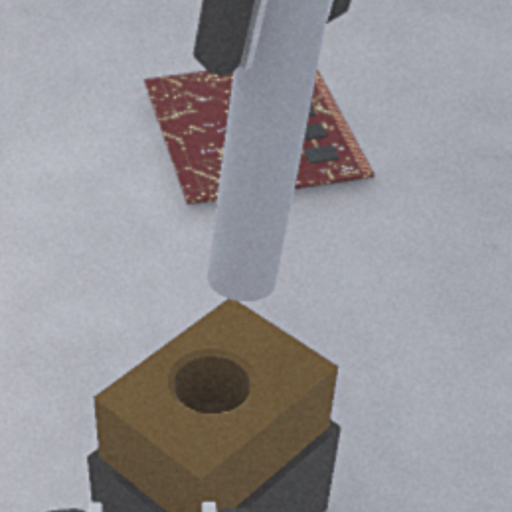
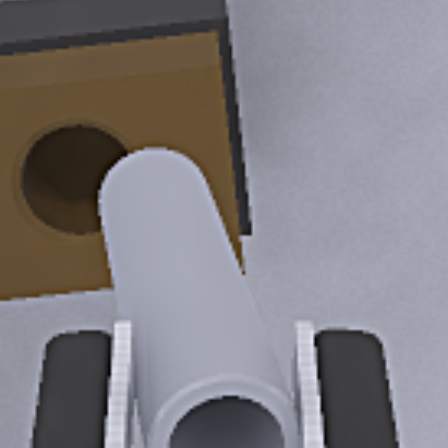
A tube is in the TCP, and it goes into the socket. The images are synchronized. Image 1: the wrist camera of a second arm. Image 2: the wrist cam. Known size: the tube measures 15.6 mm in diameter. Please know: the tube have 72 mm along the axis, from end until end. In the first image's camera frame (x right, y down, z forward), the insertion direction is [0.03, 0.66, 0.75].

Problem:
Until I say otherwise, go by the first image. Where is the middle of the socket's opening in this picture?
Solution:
(212, 380)

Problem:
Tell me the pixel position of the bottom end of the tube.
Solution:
(241, 279)

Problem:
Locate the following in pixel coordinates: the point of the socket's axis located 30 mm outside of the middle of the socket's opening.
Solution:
(215, 287)

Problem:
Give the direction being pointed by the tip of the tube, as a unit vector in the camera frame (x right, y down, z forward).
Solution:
[-0.06, 0.70, 0.71]

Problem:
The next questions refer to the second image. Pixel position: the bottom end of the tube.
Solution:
(154, 201)

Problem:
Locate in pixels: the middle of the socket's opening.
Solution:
(78, 183)

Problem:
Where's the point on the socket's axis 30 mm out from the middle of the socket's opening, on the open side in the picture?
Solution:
(65, 253)

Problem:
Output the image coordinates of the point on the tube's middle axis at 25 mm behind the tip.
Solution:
(173, 267)

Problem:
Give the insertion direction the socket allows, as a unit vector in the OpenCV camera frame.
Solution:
[-0.01, -0.32, 0.95]

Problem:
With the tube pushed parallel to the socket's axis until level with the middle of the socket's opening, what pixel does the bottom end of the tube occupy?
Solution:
(155, 154)

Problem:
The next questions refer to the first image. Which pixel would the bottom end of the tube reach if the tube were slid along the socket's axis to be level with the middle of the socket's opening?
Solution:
(237, 345)

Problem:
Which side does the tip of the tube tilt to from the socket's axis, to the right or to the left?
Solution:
left

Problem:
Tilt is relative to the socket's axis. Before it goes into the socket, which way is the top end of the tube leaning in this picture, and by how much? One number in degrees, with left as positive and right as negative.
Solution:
-5°

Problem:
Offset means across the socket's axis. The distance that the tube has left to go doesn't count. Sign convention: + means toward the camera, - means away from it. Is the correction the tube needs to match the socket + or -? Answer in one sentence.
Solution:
The correction is +.

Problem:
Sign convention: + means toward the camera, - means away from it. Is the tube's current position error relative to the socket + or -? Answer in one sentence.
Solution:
The error is -.

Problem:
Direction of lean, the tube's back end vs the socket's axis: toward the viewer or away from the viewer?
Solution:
away

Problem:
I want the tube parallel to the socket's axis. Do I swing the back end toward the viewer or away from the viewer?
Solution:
toward

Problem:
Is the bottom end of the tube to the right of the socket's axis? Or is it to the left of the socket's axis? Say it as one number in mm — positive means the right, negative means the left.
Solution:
5.7

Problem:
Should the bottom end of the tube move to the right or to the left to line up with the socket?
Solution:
left
